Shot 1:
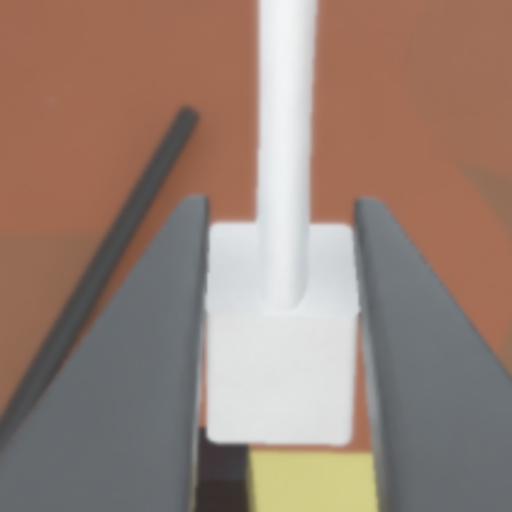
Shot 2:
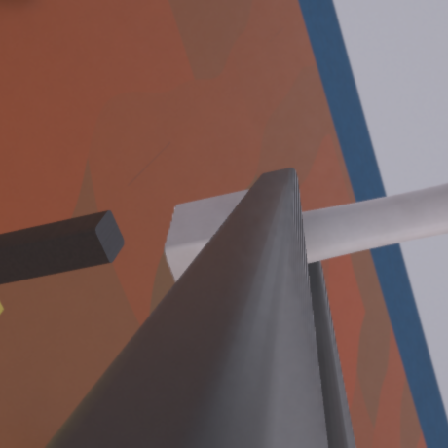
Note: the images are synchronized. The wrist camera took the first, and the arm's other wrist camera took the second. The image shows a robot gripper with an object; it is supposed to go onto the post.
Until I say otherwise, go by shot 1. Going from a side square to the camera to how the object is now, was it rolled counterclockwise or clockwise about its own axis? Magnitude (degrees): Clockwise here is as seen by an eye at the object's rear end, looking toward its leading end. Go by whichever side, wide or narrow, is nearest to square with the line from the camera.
counterclockwise, 2°
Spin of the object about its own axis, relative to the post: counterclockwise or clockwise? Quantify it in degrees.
counterclockwise, 3°
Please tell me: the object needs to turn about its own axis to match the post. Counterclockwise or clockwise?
clockwise
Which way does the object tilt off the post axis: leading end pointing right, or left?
left
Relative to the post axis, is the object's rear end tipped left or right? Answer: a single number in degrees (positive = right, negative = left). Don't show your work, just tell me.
+5
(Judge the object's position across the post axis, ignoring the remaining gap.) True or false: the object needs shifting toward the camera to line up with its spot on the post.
False
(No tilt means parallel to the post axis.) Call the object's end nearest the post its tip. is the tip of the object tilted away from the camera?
no
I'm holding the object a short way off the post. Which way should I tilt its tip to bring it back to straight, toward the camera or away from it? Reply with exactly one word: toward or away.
away
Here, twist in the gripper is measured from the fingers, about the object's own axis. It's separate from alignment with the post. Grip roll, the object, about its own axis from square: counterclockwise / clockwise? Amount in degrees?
0°
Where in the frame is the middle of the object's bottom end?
x=278, y=394
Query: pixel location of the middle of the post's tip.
x=216, y=453
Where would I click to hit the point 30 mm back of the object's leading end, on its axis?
x=285, y=101
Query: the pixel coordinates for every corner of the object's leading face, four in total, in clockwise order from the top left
x=211, y=346, x=344, y=348, x=352, y=447, x=206, y=444
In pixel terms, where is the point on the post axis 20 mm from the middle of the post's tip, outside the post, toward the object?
x=197, y=304
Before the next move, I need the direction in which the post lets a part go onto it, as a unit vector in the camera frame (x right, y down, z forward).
[0.08, 0.80, 0.60]
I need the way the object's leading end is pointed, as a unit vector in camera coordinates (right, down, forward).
[0.00, 0.87, 0.48]
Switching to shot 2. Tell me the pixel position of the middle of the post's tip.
x=110, y=236
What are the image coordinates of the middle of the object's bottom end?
x=182, y=262
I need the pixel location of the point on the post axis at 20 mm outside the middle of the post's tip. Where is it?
x=245, y=208
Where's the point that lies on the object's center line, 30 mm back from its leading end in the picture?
x=397, y=217
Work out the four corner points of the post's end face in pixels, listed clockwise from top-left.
x=109, y=208, x=125, y=242, x=110, y=265, x=94, y=229
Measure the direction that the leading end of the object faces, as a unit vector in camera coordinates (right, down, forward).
[-0.97, 0.21, 0.11]
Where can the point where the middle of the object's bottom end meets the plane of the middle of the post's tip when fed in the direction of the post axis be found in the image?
x=127, y=272
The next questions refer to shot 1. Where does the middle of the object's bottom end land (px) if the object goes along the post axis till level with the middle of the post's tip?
x=283, y=454
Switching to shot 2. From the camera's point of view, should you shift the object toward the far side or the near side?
The near side
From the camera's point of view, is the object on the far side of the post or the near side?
The far side
